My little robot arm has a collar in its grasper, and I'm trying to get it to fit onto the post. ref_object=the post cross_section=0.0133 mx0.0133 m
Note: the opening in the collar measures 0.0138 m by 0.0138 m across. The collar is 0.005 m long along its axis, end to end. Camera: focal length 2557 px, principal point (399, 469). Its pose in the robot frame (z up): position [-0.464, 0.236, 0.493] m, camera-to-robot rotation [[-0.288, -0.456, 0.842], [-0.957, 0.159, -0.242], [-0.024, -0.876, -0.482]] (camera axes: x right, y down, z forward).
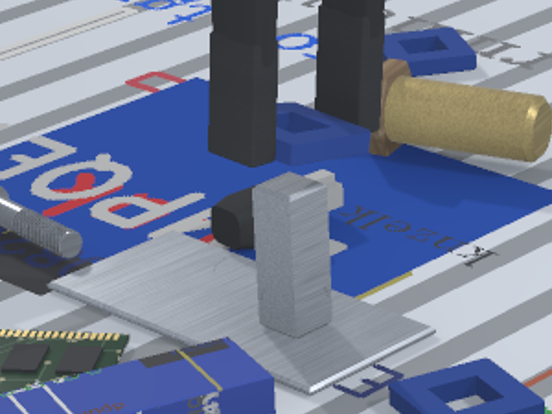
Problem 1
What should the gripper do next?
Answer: Swing the collar's rear end 8.8° left and 5.3° toward the camera, pivoting on its leading end. Shift the collar 1 mm left and 1 mm away from the camera. Then slide it straight on.
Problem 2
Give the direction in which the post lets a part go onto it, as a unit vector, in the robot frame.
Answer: [0.00, 0.00, -1.00]
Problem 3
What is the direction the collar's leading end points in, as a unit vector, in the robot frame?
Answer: [-0.05, 0.17, -0.98]
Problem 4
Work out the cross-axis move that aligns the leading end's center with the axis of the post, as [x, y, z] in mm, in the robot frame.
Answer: [1.2, 0.6, 0.0]
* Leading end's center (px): (290, 143)
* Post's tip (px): (289, 183)
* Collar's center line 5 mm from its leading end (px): (292, 124)
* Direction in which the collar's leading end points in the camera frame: [-0.12, 0.91, 0.39]
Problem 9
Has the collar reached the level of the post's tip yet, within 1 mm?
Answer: No
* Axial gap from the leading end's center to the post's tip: 11 mm
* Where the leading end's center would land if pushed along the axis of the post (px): (292, 185)
